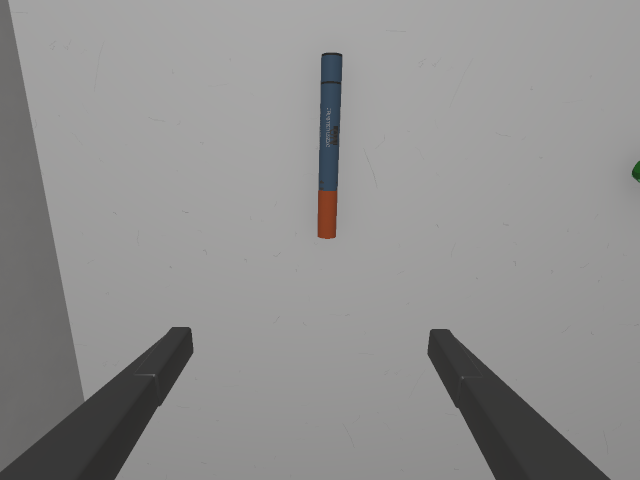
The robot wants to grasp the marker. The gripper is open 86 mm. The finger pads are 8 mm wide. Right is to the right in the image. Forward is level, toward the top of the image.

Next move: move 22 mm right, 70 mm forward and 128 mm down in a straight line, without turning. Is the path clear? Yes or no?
Yes
